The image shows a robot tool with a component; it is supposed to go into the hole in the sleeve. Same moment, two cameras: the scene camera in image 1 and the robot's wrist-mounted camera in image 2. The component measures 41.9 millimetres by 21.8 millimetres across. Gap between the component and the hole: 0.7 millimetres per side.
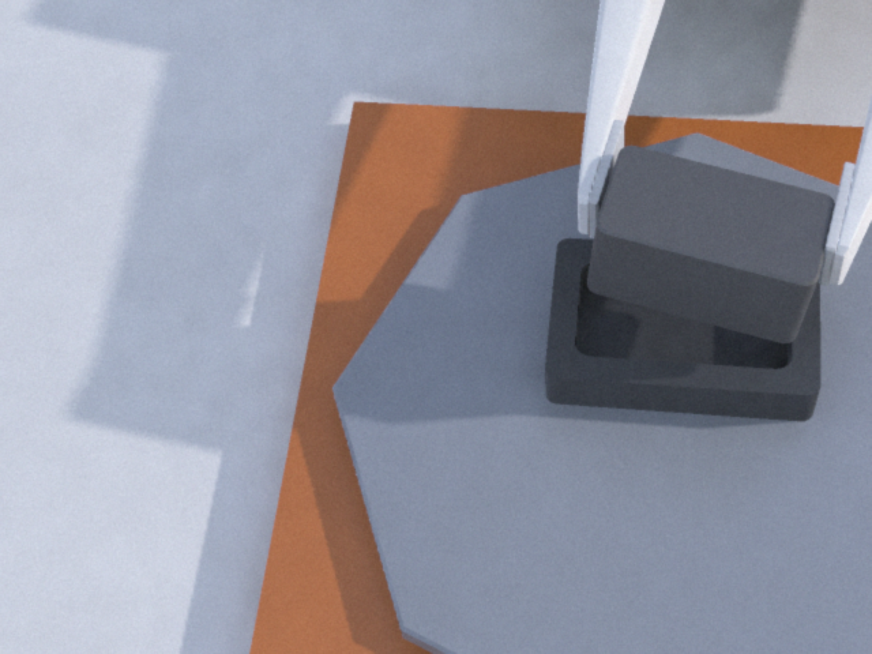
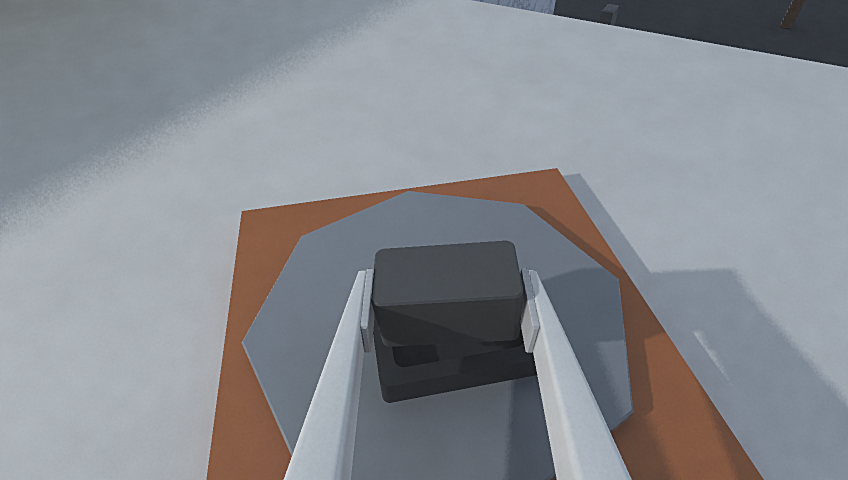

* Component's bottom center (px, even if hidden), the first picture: (699, 275)
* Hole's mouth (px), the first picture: (684, 313)
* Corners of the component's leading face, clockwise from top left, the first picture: (613, 209), (811, 260), (791, 345), (587, 290)
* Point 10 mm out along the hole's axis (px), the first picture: (687, 286)
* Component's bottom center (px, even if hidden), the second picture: (449, 314)
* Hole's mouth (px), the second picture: (453, 327)
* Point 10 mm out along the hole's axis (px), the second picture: (454, 309)
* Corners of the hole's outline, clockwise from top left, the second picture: (386, 310), (504, 291), (526, 345), (395, 369)
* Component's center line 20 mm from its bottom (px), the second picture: (445, 274)
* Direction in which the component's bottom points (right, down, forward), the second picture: [0.09, 0.70, 0.71]
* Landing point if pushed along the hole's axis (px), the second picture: (448, 334)
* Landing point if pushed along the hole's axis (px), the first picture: (696, 305)
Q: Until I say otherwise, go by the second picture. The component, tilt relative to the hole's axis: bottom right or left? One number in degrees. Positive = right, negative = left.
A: 4
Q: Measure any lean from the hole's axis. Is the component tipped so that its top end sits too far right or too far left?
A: left
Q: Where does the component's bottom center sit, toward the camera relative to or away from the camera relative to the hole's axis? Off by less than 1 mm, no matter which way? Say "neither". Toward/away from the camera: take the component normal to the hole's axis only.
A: Toward
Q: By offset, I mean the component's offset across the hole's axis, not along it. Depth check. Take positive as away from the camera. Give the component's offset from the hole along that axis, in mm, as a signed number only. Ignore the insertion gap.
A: -2.8
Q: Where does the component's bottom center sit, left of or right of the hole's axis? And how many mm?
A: Left, 1.6 mm
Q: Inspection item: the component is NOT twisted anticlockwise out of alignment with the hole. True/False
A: True
